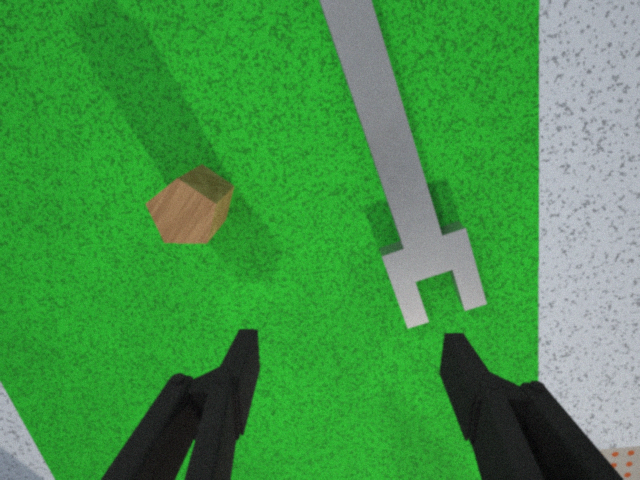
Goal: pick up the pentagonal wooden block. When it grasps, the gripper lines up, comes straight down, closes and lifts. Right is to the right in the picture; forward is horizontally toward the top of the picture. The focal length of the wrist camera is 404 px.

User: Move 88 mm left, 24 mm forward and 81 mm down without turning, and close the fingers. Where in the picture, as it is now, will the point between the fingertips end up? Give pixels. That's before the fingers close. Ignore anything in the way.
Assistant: (198, 234)

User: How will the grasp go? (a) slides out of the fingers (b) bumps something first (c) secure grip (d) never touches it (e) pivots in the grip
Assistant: c

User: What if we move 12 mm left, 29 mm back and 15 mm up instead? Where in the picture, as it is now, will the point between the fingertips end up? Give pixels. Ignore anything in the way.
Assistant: (322, 430)

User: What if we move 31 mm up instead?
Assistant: (353, 405)

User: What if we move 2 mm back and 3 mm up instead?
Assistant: (350, 360)

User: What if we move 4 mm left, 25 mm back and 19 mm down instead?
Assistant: (339, 372)

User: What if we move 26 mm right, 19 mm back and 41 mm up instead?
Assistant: (428, 470)

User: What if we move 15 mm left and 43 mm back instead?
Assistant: (316, 428)

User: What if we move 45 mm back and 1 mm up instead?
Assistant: (347, 434)
